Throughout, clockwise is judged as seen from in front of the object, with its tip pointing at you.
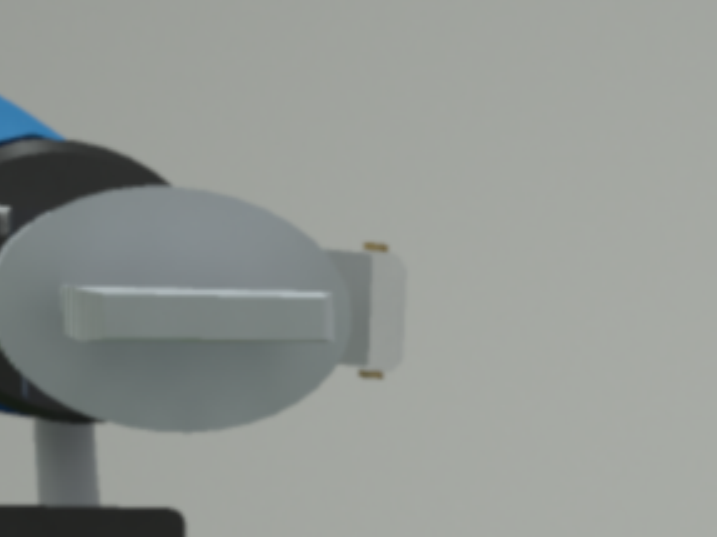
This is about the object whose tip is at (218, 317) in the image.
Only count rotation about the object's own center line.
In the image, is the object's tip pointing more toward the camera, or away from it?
Toward

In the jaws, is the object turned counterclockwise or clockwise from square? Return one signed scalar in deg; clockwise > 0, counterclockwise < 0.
-4
